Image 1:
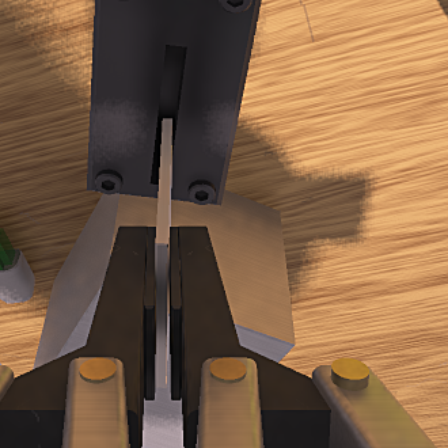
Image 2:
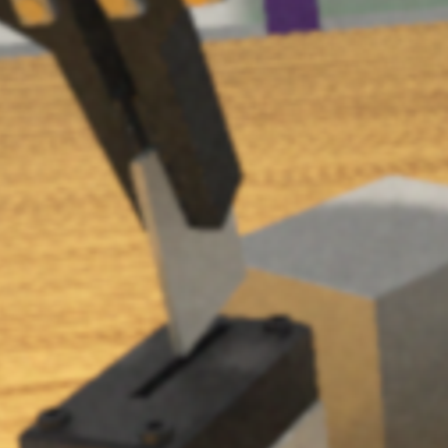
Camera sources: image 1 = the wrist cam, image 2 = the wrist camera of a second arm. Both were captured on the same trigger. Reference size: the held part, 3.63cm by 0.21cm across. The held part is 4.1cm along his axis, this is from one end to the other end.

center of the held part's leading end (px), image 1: (166, 185)
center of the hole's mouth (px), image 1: (167, 120)
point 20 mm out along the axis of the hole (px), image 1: (161, 180)
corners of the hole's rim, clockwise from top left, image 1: (165, 44), (187, 47), (168, 186), (150, 183)
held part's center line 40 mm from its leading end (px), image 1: (161, 317)
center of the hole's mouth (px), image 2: (184, 358)
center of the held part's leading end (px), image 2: (213, 314)
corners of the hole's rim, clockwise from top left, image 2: (126, 397), (219, 322), (237, 324), (146, 399)
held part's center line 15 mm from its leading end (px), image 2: (199, 249)
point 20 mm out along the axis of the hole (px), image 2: (170, 266)
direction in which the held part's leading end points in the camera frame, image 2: [0.13, 0.80, 0.58]
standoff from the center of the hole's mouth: 3.1 mm
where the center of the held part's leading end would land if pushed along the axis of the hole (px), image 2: (214, 327)
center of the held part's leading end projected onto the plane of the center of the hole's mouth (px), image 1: (167, 176)
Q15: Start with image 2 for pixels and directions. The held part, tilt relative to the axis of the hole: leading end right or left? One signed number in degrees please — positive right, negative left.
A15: 4
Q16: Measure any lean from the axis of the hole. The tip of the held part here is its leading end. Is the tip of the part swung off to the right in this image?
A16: Yes.
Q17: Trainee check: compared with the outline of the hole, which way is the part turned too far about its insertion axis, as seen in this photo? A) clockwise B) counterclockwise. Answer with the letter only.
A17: B
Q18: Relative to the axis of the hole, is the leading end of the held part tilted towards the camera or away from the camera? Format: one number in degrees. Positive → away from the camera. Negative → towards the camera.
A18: 4
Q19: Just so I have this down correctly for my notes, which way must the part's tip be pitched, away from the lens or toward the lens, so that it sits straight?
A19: Toward
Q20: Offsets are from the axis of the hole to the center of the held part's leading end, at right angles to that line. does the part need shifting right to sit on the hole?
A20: no
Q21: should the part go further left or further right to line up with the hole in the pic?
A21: further left
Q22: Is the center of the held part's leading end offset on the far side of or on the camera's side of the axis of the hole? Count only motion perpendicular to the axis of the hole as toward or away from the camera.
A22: far side
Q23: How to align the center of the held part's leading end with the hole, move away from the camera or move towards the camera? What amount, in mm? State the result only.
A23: towards, 14.8 mm
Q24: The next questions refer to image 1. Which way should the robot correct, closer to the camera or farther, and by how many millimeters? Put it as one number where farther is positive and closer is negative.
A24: -16.4 mm
